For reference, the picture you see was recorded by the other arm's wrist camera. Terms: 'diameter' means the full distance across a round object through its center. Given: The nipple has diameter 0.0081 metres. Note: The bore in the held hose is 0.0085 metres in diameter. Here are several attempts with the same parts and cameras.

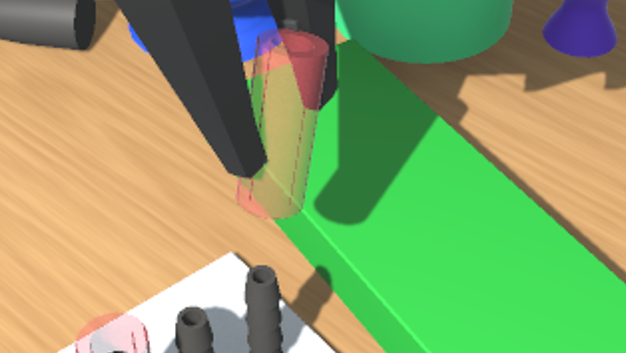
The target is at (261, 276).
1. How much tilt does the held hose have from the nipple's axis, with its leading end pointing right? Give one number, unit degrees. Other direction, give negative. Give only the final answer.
-10
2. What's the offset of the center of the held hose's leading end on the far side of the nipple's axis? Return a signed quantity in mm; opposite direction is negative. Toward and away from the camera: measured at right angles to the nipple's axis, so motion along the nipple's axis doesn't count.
4
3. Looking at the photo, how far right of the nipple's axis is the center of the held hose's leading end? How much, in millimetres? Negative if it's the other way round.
3
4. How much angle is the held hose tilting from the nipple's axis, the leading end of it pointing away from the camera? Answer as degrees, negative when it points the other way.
-14
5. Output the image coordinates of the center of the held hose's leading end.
(269, 201)
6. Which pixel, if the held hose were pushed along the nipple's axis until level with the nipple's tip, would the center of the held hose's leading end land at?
(272, 261)
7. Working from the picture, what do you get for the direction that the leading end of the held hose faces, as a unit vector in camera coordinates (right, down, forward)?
[-0.16, 0.89, 0.42]

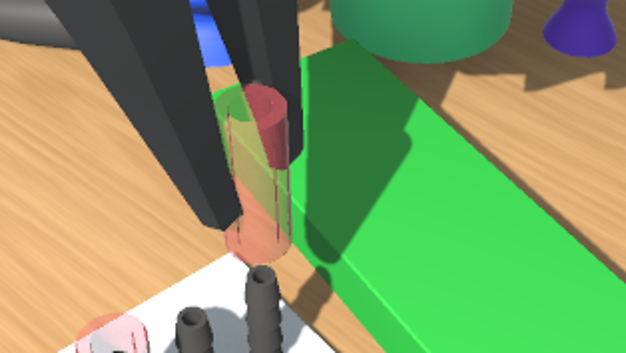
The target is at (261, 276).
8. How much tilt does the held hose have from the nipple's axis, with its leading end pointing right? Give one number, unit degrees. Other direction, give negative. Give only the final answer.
0
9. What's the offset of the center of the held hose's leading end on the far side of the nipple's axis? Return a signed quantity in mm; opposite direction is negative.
0
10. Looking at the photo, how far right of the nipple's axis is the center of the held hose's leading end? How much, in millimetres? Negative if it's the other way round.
0
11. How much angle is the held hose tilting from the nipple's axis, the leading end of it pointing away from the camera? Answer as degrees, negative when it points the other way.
0
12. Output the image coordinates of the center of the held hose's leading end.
(258, 239)
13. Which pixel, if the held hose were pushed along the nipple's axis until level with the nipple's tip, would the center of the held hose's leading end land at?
(261, 276)
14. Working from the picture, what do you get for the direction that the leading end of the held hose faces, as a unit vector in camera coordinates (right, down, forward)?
[-0.01, 0.77, 0.64]

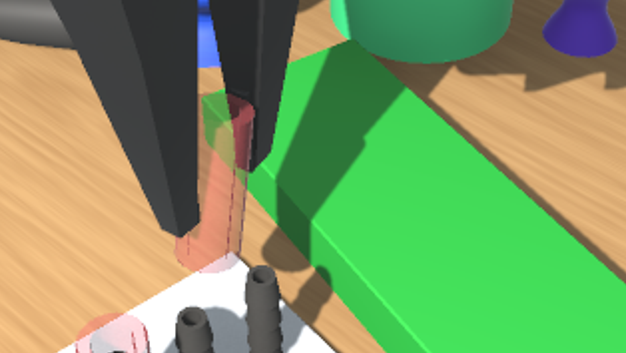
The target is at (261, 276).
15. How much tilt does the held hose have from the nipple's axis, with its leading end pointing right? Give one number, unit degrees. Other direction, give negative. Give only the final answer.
-8
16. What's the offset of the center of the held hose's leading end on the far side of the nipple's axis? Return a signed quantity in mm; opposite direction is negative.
4
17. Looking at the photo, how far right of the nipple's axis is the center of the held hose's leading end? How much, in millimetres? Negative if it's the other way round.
-11
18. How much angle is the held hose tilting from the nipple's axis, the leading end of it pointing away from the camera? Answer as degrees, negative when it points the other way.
-9
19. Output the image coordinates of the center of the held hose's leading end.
(207, 253)
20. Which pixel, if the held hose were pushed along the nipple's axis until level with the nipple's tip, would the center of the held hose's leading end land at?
(208, 265)
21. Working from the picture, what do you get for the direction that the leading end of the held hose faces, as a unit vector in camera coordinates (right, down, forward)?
[-0.13, 0.86, 0.49]

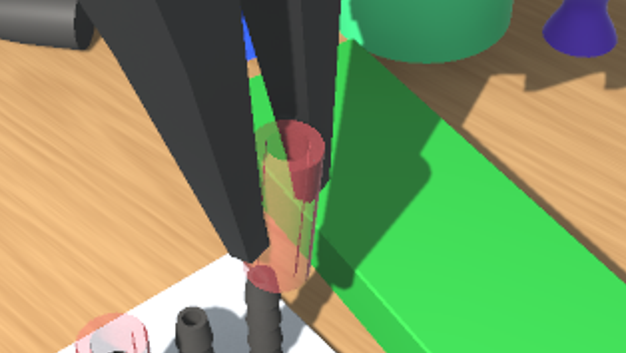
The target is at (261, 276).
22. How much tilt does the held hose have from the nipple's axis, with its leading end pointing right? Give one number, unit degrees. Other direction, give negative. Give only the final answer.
-5
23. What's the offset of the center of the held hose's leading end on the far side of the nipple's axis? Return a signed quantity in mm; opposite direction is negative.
-3
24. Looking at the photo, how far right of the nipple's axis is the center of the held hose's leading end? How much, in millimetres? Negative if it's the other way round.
3
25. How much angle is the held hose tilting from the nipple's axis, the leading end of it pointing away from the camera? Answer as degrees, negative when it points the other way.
3
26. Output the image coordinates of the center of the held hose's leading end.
(277, 267)
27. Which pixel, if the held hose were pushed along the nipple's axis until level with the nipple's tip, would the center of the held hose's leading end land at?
(277, 284)
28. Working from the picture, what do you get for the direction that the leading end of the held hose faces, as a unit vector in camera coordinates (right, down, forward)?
[-0.11, 0.74, 0.67]
